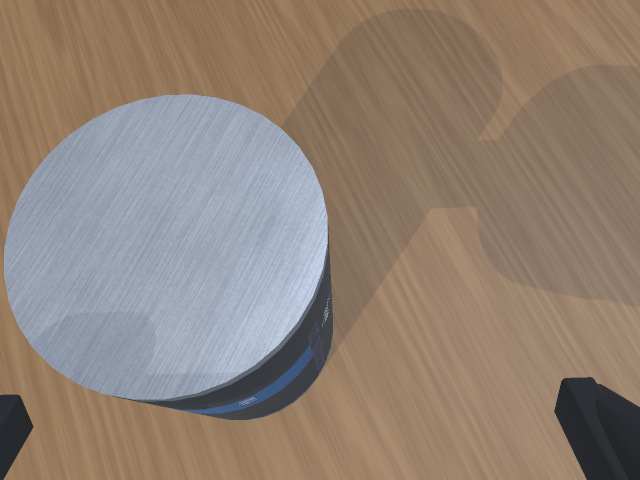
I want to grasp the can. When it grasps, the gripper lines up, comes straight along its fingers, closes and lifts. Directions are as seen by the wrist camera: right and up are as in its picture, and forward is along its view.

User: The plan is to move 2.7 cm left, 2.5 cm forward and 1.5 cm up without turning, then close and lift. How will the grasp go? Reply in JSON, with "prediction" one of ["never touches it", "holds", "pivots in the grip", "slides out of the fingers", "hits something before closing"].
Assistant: {"prediction": "holds"}

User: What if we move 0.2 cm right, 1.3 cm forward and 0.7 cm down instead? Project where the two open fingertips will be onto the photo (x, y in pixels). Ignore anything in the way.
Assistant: (65, 425) and (541, 411)

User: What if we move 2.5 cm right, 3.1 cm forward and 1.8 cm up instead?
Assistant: (184, 305) and (602, 291)

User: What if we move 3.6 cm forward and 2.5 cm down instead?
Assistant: (98, 459) and (499, 448)

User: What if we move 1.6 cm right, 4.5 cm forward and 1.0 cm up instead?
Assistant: (164, 328) and (543, 316)

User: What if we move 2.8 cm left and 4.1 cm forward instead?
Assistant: (4, 365) and (392, 353)
